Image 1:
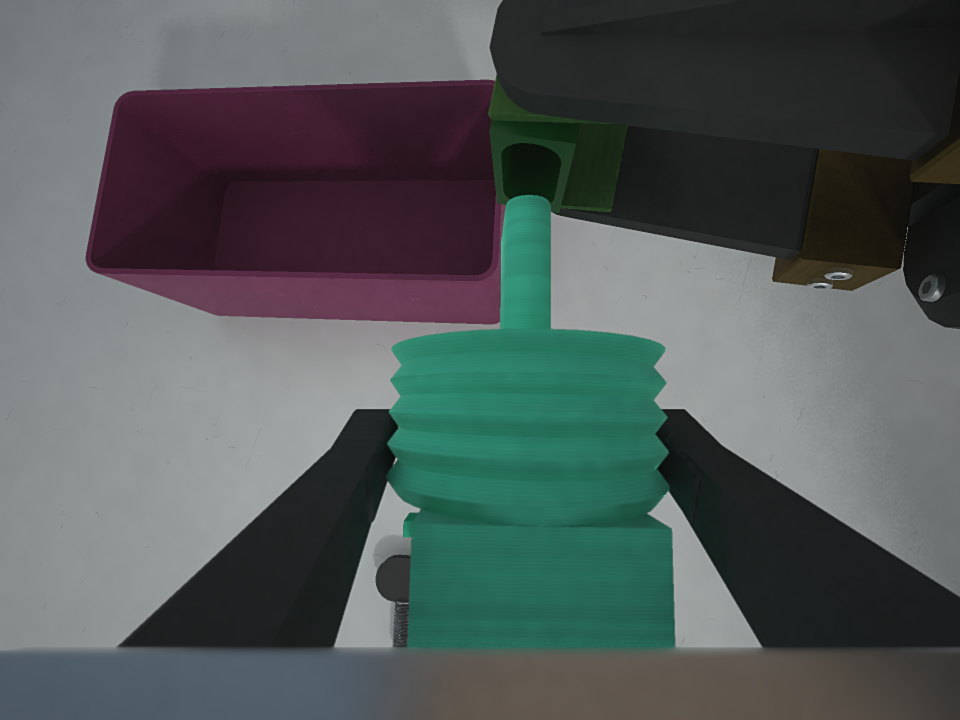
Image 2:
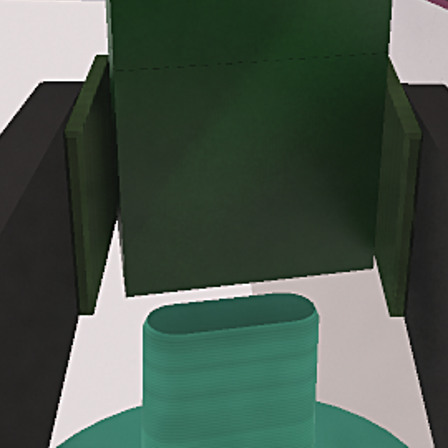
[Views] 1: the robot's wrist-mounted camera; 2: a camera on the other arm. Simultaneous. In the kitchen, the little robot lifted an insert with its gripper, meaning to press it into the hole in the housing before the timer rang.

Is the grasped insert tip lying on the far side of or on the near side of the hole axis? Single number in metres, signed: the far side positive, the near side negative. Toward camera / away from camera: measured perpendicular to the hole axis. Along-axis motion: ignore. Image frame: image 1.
-0.0012
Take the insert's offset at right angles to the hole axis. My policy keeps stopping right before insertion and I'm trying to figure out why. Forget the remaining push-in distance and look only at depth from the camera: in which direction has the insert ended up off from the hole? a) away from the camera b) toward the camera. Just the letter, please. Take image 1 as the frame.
b
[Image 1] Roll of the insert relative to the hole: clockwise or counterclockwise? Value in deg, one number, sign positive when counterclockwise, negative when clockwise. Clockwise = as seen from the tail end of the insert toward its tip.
-4
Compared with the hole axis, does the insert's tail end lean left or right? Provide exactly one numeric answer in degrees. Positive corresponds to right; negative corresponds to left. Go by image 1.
10
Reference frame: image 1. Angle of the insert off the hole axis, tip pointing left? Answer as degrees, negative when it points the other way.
10
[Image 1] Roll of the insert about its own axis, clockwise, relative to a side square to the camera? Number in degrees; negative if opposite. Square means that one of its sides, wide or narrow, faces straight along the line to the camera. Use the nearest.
5
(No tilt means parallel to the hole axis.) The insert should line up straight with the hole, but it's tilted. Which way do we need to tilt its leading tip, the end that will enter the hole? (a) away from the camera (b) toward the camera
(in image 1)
b
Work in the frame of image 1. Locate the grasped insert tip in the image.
x=524, y=221
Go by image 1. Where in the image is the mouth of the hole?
x=529, y=178
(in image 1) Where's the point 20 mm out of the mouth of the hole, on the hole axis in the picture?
x=511, y=275
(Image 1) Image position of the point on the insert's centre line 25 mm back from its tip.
x=523, y=346
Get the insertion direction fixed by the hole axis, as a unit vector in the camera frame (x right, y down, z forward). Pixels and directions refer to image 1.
[0.19, -0.98, 0.05]
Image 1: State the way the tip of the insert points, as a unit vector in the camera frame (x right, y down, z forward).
[0.02, -0.99, 0.11]
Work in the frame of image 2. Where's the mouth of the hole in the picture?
x=240, y=247
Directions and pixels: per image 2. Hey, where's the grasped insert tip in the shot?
x=232, y=312
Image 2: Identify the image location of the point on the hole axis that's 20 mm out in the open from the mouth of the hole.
x=240, y=375
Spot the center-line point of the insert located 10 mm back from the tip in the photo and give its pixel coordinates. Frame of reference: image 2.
x=230, y=383
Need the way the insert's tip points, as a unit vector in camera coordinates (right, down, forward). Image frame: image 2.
[0.02, -0.98, -0.18]
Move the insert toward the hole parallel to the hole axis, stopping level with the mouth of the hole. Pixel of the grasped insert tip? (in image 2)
x=232, y=250
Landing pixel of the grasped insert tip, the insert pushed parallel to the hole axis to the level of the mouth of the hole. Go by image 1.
x=532, y=176
